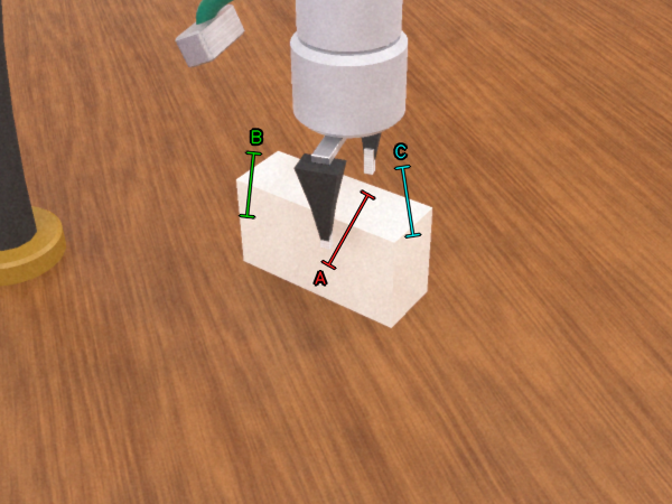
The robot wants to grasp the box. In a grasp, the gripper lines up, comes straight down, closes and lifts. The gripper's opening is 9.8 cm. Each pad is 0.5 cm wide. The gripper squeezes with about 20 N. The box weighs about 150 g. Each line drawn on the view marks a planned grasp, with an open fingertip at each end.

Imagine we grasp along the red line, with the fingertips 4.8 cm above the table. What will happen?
It's held firmly, and lifts cleanly.
